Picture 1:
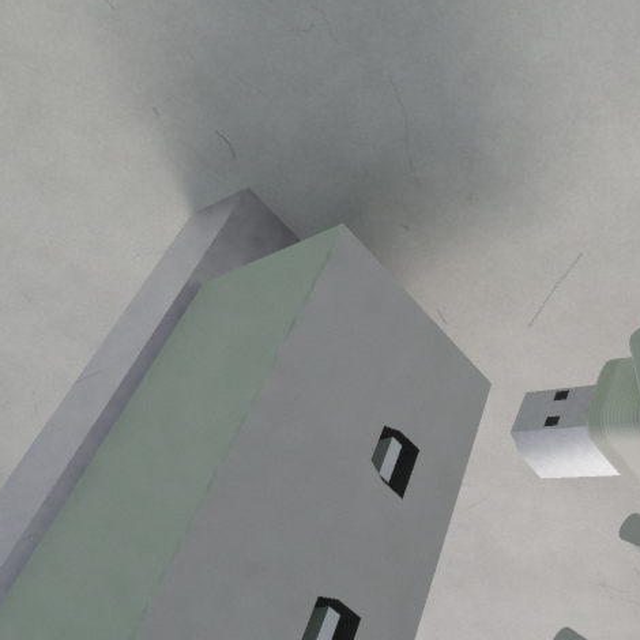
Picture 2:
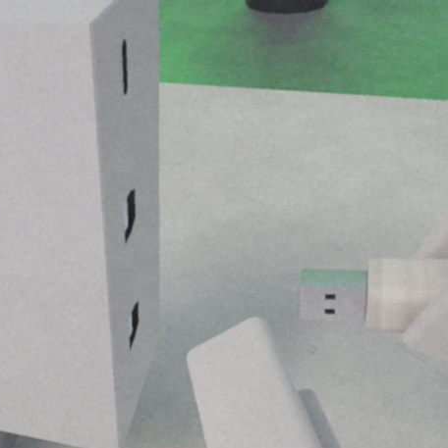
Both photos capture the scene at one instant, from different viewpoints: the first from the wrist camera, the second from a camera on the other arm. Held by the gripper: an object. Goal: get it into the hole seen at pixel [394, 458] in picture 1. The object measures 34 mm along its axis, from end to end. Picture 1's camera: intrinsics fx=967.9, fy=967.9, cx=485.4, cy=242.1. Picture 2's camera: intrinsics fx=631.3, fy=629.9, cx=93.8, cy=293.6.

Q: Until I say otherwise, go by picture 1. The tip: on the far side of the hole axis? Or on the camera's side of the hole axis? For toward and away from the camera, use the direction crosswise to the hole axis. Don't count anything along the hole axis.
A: Camera's side
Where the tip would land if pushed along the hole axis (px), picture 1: (342, 475)
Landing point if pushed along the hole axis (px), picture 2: (141, 271)
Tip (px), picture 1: (533, 431)
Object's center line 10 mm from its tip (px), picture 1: (605, 425)
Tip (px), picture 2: (299, 291)
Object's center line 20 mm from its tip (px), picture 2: (414, 295)
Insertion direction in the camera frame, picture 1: [-0.79, 0.29, 0.54]

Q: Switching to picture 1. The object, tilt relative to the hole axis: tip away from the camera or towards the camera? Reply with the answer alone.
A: Away

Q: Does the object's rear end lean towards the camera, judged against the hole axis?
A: Yes
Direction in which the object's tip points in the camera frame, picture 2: [-0.93, -0.04, 0.37]
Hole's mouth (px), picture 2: (133, 323)

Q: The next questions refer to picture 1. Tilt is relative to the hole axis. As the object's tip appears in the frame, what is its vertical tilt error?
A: Tip tilted up

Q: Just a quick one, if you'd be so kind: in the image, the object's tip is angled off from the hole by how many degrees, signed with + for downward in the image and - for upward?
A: -7°
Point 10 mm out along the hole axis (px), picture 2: (181, 330)
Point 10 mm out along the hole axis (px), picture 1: (448, 445)
